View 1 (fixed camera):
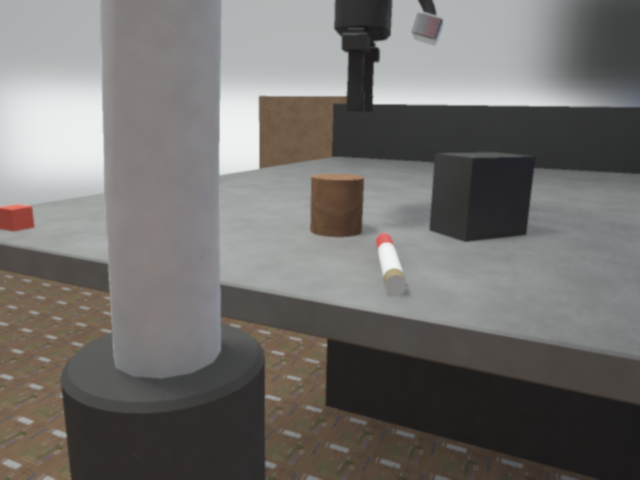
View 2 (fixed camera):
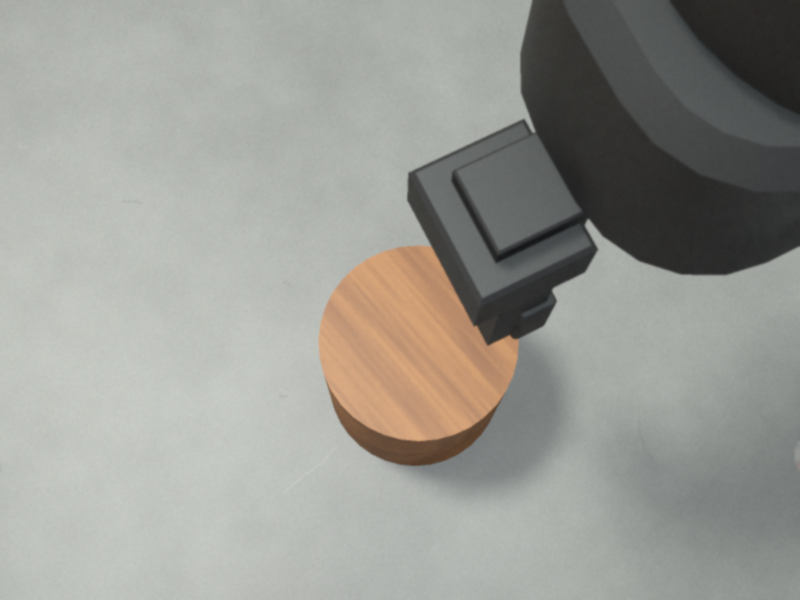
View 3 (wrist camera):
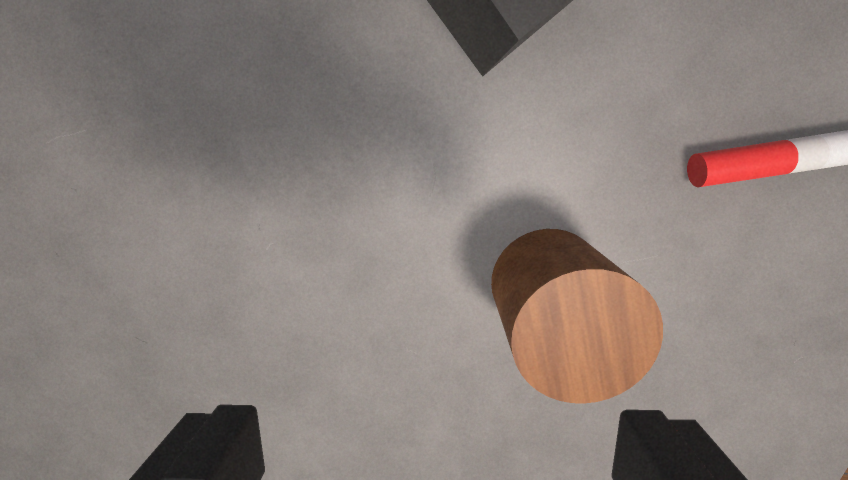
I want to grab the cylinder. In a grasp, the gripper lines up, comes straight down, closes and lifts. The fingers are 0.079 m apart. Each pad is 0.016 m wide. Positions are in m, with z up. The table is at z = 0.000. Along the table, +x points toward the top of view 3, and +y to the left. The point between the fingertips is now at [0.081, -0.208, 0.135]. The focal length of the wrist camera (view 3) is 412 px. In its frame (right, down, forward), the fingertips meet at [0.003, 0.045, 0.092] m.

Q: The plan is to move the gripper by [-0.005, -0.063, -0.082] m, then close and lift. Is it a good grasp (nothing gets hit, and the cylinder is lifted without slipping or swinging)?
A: Yes.

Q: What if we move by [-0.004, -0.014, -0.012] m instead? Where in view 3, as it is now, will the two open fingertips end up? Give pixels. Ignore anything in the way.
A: [335, 418] and [647, 422]
